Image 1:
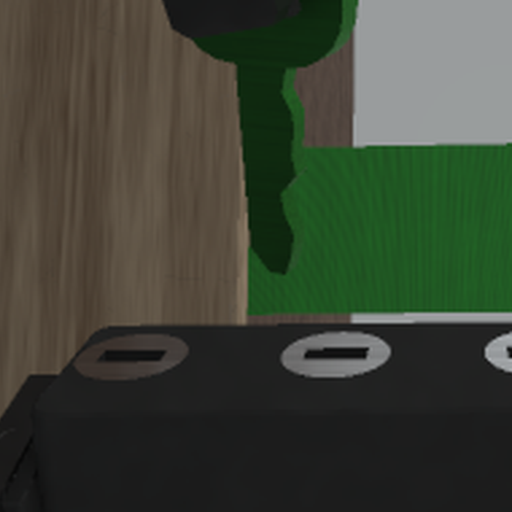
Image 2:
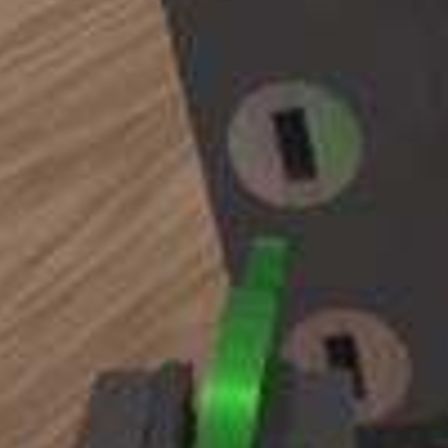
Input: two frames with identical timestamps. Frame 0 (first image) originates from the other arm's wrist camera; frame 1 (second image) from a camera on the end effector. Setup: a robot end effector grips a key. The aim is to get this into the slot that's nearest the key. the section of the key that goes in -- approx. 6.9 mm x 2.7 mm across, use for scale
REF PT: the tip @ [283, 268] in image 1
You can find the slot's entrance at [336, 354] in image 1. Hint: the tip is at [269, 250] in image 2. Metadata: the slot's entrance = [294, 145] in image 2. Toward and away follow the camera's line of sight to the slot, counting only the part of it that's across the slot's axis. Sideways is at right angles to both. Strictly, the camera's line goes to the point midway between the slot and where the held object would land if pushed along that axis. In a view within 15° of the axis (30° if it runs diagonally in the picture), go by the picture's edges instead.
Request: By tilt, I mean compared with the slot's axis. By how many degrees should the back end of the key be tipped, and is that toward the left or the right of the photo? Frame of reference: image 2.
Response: 3.8°, toward the left.
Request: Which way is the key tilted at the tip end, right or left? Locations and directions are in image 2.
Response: Left
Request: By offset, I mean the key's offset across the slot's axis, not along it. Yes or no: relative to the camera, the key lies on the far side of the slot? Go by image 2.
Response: Yes
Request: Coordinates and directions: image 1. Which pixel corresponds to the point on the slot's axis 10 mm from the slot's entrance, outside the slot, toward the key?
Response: [332, 275]
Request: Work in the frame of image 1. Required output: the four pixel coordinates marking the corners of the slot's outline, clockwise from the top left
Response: [306, 348], [369, 348], [366, 359], [302, 360]
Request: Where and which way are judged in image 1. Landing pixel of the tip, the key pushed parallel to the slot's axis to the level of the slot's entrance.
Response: [287, 347]
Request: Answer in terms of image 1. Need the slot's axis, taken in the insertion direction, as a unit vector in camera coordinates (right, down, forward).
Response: [0.00, 0.97, 0.26]
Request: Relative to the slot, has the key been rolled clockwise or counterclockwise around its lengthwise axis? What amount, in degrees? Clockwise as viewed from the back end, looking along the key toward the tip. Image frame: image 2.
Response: clockwise, 19.3°
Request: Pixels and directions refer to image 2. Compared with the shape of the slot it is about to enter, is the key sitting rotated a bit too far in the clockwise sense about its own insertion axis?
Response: Yes
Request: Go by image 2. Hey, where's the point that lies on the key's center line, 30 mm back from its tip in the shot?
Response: [236, 408]
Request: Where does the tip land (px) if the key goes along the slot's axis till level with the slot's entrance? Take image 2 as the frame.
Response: [286, 206]
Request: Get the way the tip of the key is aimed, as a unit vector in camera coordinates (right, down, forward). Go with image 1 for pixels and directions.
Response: [0.00, 0.94, 0.33]
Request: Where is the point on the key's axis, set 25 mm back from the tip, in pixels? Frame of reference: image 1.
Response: [268, 65]
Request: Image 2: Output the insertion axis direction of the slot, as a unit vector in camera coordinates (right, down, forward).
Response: [0.07, -0.29, 0.95]
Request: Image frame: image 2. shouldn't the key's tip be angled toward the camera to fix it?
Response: yes
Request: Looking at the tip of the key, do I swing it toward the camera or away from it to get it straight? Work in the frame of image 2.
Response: Toward
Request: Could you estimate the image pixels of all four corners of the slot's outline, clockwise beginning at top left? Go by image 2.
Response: [270, 111], [303, 106], [319, 178], [286, 183]
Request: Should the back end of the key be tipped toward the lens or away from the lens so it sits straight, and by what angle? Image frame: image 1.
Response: Away from the lens, 4.6°
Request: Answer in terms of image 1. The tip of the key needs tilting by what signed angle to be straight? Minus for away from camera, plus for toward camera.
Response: +4.6°
